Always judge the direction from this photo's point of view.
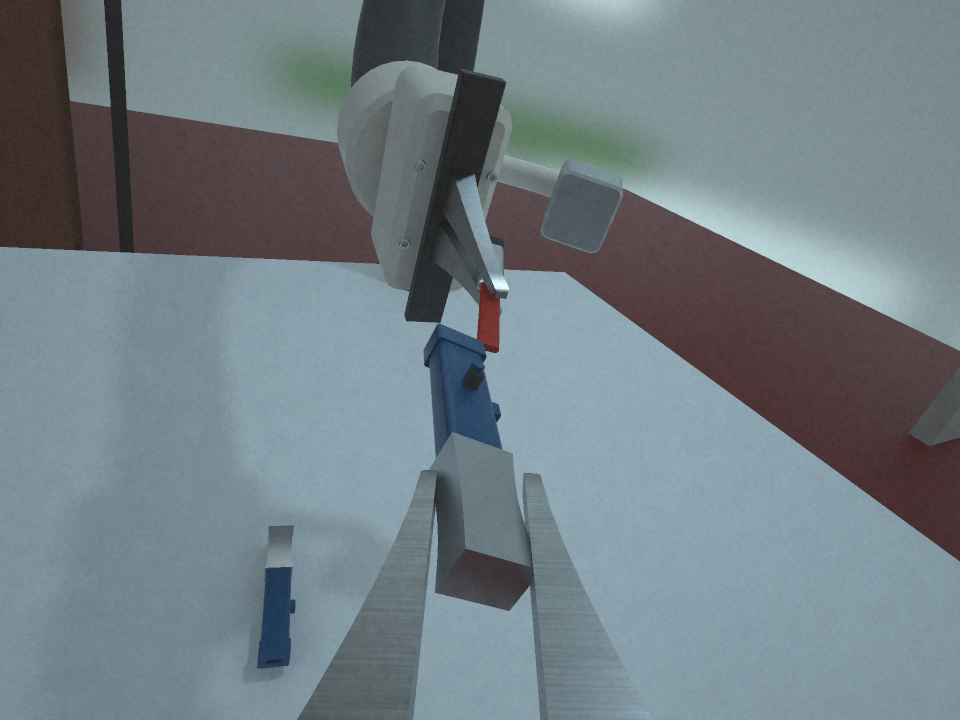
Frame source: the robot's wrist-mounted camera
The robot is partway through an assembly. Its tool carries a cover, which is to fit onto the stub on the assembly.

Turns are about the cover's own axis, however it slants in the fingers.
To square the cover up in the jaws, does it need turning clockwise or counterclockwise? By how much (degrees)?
counterclockwise, 26°
